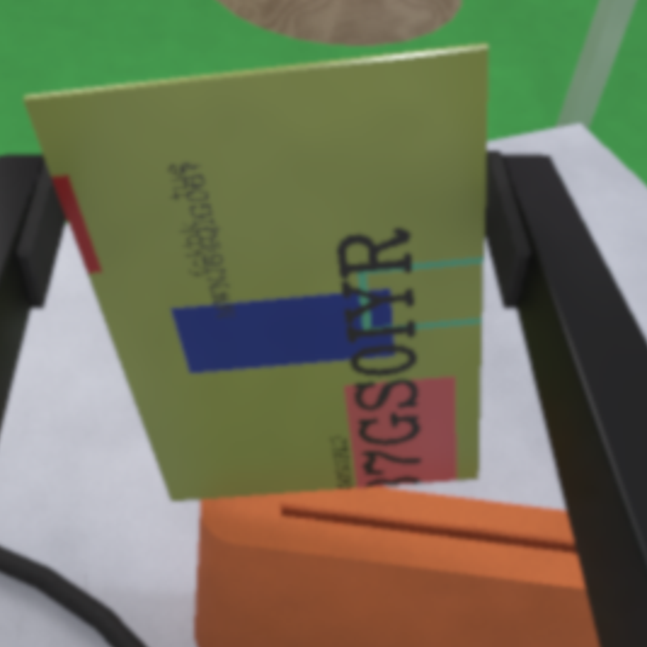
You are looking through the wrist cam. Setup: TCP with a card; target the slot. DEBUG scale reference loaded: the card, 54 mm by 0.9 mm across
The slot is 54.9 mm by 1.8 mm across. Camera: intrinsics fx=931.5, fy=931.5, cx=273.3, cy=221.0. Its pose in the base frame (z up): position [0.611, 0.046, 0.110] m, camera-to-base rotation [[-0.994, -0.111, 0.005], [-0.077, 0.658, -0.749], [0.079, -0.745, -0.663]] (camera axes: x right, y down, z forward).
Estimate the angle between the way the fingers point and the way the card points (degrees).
90 deg
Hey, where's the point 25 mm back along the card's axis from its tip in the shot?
x=307, y=400
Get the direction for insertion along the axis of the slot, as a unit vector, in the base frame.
[0.00, 0.00, -1.00]
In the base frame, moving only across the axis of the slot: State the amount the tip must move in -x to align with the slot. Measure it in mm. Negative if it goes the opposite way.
20.7
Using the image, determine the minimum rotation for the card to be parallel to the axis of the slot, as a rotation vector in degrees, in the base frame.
[0, -12, 0]
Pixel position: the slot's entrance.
x=434, y=529
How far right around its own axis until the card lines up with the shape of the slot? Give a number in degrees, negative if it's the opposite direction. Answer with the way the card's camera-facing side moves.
-5
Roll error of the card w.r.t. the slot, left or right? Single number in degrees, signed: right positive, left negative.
5
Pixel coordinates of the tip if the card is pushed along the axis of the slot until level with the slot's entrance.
x=319, y=507
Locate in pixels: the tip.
x=322, y=489
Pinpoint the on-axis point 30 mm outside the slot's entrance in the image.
x=471, y=428
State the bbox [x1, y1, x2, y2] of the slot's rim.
[284, 505, 586, 553]
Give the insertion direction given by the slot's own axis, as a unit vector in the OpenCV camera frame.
[-0.08, 0.74, 0.66]
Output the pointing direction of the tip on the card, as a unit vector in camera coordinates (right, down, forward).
[0.13, 0.75, 0.65]
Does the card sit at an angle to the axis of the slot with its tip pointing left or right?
right
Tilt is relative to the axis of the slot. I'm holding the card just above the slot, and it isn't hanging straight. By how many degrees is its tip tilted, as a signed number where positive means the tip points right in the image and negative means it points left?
12°
